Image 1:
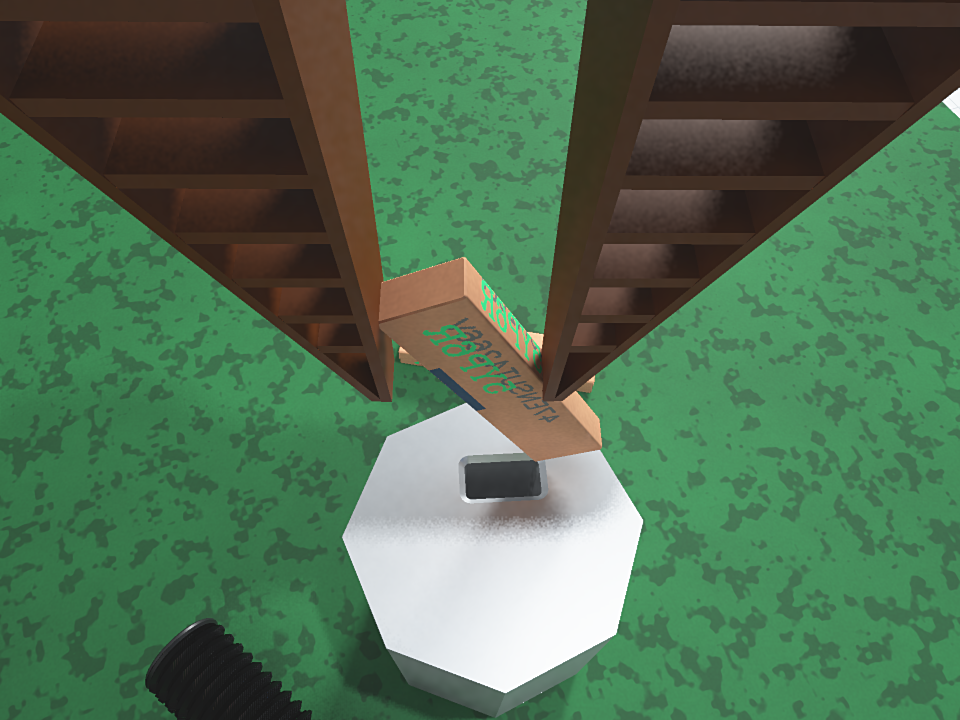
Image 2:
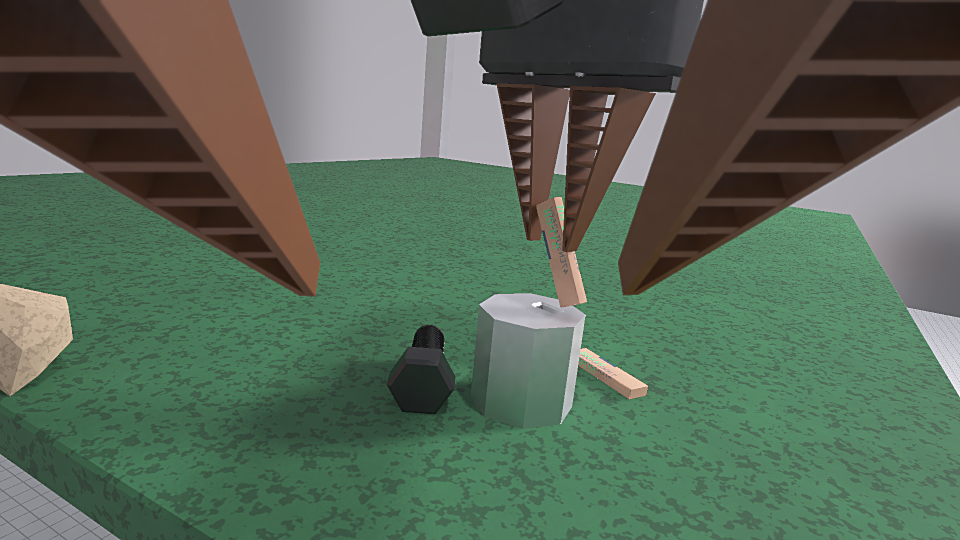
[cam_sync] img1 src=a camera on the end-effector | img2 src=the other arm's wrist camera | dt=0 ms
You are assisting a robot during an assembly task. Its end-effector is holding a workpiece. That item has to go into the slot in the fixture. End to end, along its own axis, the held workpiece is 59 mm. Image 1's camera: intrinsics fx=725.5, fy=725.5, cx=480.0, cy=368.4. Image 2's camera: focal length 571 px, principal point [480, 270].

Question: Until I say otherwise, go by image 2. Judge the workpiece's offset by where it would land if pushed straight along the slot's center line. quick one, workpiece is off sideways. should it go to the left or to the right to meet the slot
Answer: to the left
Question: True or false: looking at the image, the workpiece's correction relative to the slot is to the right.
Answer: False
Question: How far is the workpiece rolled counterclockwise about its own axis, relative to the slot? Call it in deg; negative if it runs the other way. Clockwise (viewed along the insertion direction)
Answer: -3
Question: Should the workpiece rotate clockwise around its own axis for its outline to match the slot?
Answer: No
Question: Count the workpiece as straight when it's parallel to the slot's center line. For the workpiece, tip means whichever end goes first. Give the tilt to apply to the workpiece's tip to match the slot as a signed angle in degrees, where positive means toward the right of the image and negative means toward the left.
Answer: -21°
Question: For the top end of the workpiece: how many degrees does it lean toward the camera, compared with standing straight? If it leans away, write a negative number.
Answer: -17°
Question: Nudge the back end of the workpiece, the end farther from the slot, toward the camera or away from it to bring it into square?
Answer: Toward the camera
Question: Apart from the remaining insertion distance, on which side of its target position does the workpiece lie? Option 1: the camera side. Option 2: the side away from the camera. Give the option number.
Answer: 1
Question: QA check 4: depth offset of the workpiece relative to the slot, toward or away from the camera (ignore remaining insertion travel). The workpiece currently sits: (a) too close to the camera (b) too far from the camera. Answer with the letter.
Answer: a
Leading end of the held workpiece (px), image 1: [566, 440]
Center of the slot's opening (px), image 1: [503, 477]
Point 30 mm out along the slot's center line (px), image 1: [510, 410]
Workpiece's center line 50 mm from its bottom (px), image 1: [448, 321]
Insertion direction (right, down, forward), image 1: [-0.01, 0.49, 0.87]
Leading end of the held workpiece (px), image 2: [573, 305]
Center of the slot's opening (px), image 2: [548, 307]
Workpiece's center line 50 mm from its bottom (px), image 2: [552, 216]
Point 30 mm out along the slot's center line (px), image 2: [554, 255]
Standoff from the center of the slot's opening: 4.7 mm
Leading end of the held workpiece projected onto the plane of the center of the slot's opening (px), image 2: [572, 313]
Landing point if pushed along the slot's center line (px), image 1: [563, 449]
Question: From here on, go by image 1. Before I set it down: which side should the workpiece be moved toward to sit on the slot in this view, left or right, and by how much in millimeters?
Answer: Left, 10.9 millimeters
